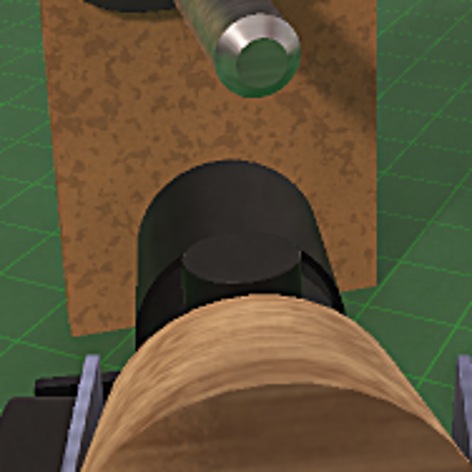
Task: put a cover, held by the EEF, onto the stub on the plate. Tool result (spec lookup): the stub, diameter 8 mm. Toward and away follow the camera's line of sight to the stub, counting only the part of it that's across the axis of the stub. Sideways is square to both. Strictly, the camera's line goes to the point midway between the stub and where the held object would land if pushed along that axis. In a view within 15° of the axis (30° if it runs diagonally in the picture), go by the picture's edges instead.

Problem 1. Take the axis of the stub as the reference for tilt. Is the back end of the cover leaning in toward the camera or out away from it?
toward

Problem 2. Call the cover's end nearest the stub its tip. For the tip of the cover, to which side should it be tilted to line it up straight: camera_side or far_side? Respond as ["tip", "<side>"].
["tip", "camera_side"]

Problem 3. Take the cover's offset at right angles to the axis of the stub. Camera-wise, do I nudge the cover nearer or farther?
nearer

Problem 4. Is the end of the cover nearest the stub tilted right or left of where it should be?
right

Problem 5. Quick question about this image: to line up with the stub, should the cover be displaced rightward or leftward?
It should be displaced rightward.
